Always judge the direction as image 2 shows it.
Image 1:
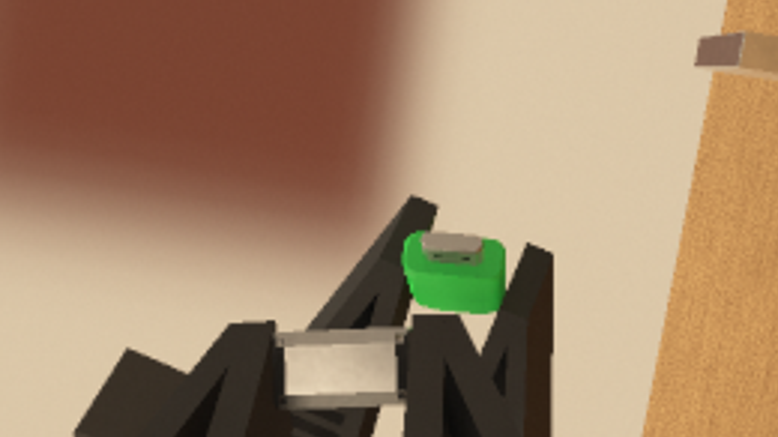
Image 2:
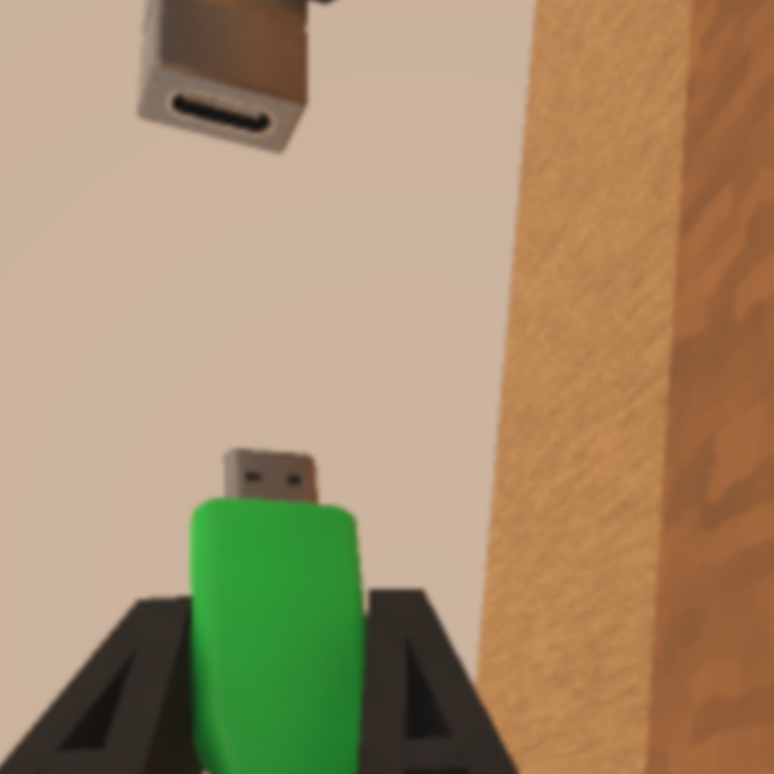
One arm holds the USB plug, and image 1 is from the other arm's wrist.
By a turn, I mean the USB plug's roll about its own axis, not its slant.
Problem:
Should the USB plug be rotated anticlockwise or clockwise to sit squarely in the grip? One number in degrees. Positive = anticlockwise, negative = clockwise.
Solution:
17
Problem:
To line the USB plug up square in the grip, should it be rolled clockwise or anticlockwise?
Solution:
anticlockwise
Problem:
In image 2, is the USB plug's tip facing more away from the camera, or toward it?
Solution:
away
